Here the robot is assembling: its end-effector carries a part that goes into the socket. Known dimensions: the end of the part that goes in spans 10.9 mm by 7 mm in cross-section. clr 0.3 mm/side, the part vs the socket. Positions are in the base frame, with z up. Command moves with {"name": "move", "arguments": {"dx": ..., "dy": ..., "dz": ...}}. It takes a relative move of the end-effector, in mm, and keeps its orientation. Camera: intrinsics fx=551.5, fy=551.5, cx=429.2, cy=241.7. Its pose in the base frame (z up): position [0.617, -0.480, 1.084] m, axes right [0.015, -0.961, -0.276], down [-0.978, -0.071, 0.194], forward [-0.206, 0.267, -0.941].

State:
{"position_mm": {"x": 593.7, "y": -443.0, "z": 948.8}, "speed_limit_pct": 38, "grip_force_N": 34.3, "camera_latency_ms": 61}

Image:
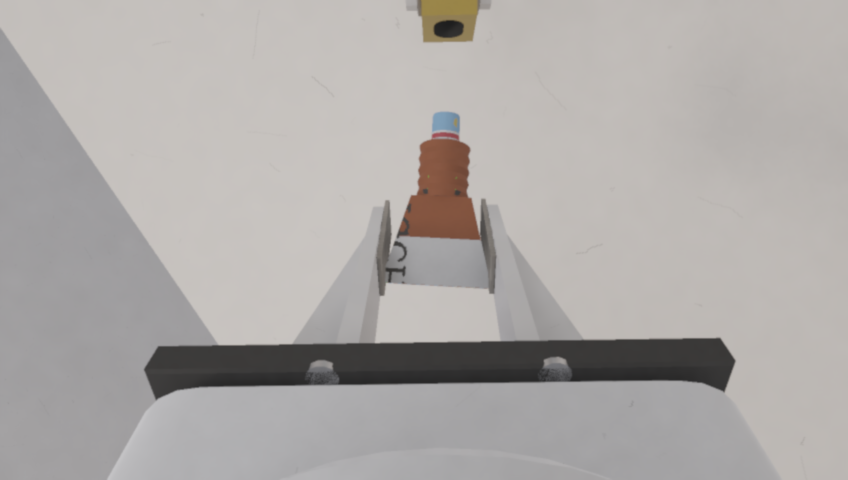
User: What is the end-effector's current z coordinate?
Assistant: 948.8 mm
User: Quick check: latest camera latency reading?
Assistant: 61 ms
